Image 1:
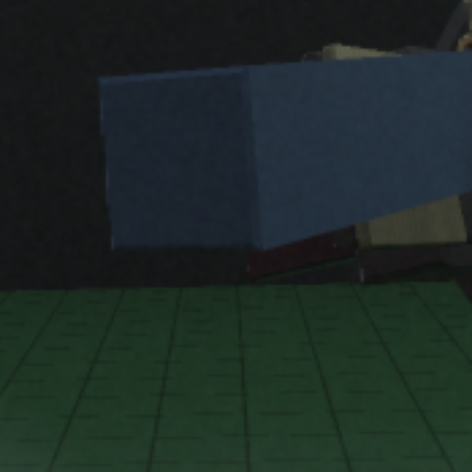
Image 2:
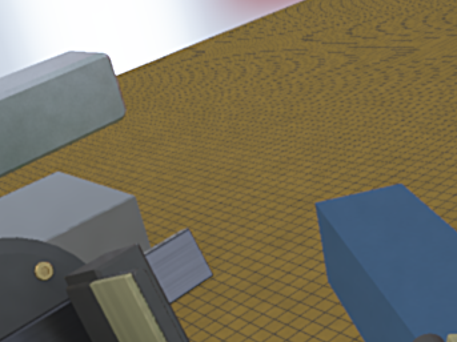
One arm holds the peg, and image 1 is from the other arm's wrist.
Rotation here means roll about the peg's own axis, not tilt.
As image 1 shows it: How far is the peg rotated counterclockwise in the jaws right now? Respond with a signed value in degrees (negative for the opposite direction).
-12
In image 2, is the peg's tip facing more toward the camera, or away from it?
Away
